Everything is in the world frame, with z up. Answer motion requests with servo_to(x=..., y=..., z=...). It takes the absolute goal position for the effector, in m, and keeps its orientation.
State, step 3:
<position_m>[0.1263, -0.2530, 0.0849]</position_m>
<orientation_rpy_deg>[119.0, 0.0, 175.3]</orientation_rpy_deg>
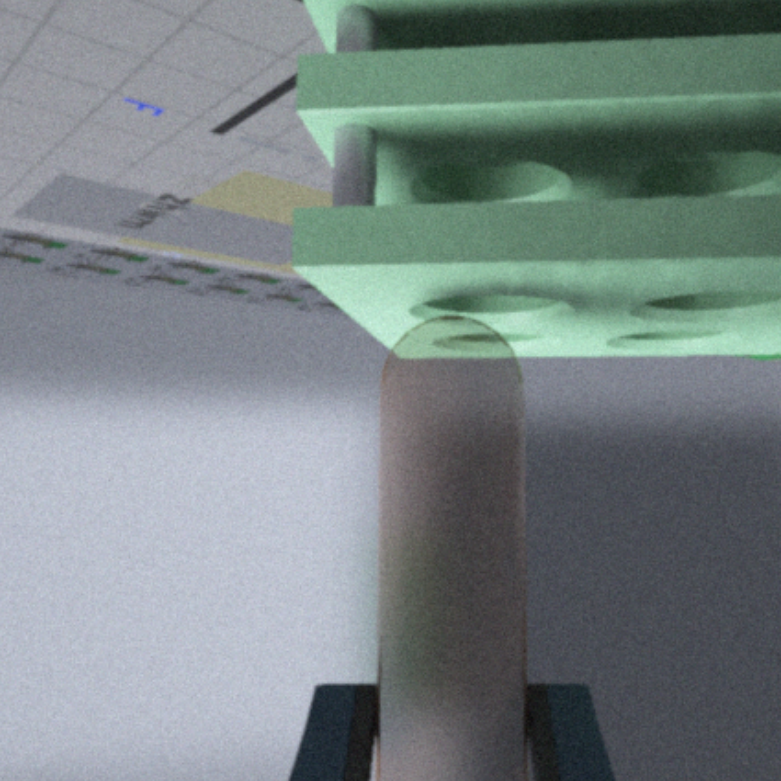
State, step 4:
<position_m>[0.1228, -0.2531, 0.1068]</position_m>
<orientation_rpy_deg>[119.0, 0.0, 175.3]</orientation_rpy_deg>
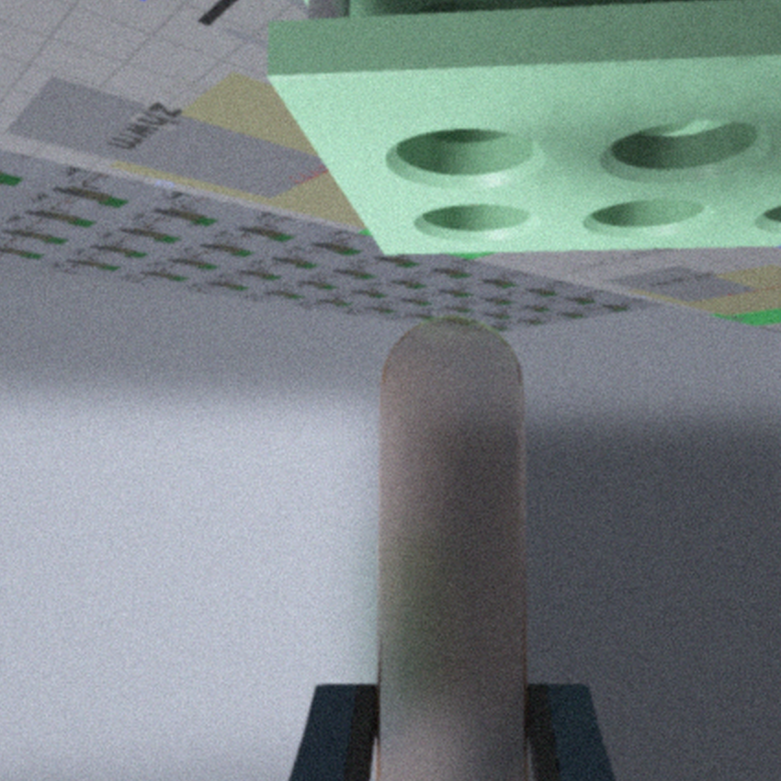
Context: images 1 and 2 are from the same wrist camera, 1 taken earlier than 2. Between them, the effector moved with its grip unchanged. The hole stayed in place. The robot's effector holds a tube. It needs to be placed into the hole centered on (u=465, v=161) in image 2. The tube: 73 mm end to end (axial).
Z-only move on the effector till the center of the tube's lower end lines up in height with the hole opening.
servo_to(x=0.1228, y=-0.2531, z=0.0820)

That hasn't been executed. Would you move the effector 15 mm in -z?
servo_to(x=0.1228, y=-0.2531, z=0.0918)

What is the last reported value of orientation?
[119.0, 0.0, 175.3]

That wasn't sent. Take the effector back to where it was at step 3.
servo_to(x=0.1263, y=-0.2530, z=0.0849)
